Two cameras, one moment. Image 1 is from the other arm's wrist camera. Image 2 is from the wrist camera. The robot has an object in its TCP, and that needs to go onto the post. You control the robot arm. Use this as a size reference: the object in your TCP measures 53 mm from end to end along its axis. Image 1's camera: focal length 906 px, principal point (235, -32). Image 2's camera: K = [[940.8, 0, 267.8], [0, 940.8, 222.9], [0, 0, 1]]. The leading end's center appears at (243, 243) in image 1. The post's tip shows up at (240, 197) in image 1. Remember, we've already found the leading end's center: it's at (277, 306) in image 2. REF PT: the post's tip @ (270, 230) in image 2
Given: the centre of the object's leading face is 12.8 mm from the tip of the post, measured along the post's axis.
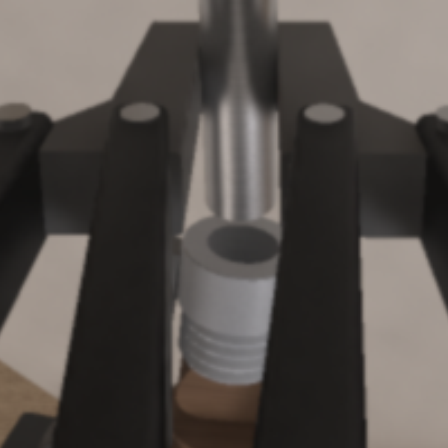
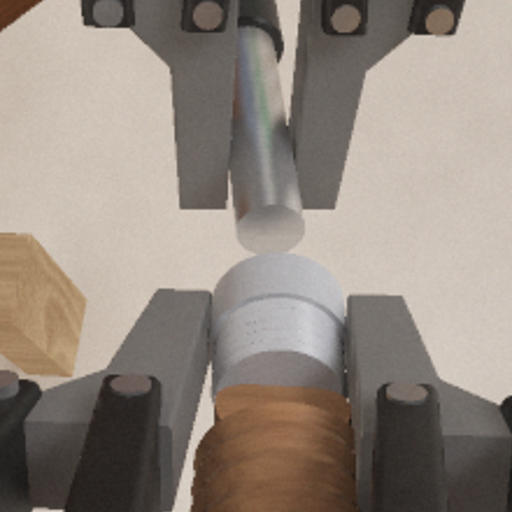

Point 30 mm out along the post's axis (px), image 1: (242, 337)
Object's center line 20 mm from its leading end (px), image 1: (232, 346)
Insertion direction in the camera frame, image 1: [-0.01, -0.91, -0.41]
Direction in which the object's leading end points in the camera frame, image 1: [0.09, -0.97, -0.24]
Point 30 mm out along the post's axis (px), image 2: (290, 380)
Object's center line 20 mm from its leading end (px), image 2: (279, 395)
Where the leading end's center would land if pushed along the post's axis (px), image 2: (269, 248)
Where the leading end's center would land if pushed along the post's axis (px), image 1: (242, 181)

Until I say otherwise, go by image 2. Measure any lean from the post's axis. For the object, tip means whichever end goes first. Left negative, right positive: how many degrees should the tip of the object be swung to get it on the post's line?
-3.8°

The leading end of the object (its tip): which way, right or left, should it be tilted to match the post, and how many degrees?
Left, 3.8°

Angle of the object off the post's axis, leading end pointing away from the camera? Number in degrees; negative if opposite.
11.6

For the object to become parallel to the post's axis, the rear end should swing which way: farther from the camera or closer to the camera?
Farther

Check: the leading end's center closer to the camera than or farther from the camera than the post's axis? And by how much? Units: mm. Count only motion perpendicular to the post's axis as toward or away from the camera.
4.0 mm farther

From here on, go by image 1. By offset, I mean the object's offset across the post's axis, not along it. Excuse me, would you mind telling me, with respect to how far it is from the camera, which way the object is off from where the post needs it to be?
Too far from the camera
